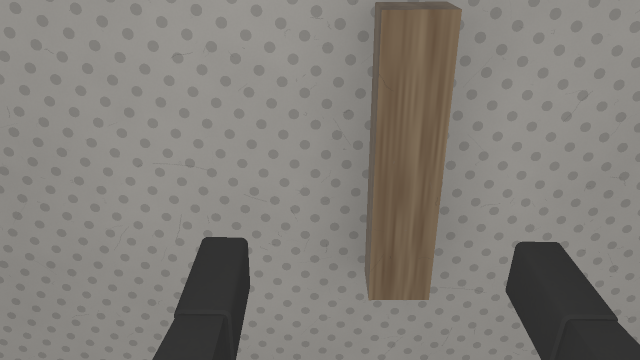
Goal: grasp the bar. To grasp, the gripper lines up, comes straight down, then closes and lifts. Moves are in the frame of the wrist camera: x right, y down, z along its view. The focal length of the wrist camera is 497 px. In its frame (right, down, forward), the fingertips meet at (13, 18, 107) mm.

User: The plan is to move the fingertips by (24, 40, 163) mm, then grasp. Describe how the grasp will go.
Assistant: It's held firmly, and lifts cleanly.

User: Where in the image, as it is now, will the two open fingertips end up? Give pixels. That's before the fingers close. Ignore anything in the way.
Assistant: (336, 287) and (439, 288)
